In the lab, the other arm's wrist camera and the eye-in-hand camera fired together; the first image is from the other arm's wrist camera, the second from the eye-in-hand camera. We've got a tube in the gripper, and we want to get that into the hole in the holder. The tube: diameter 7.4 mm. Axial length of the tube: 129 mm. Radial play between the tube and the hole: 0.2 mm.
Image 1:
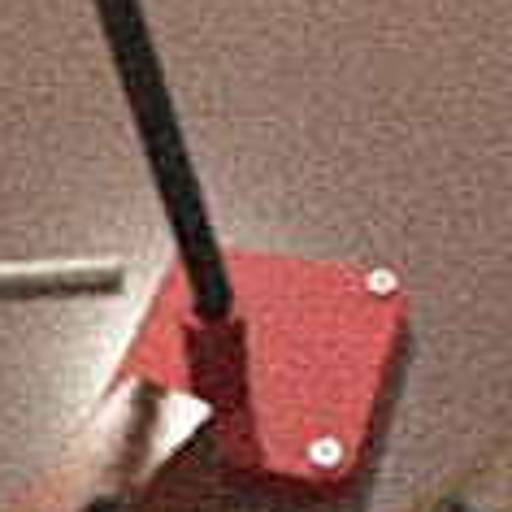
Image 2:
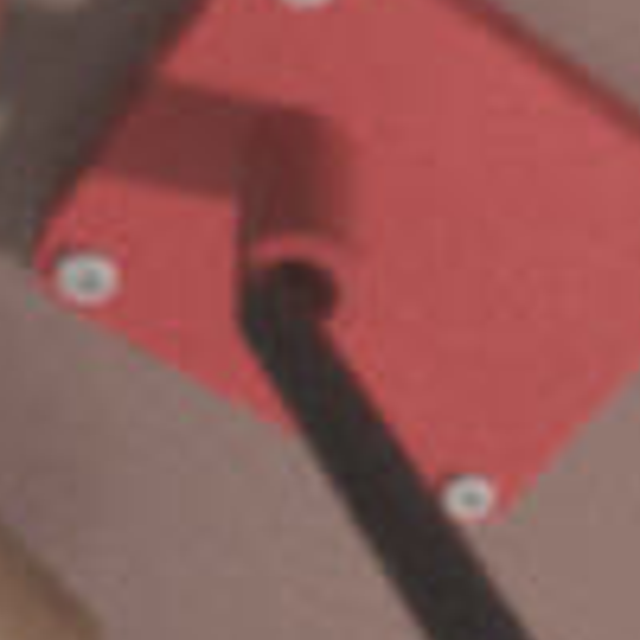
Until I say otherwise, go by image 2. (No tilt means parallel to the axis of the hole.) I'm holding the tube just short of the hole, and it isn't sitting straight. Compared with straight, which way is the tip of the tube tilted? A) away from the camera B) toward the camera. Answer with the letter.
A
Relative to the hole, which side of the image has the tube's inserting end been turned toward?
Left
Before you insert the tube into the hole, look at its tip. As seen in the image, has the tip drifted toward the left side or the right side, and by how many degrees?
The left side, 17 degrees
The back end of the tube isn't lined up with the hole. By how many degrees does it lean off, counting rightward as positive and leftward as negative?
+17°
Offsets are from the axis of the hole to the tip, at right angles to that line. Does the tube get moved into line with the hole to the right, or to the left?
right
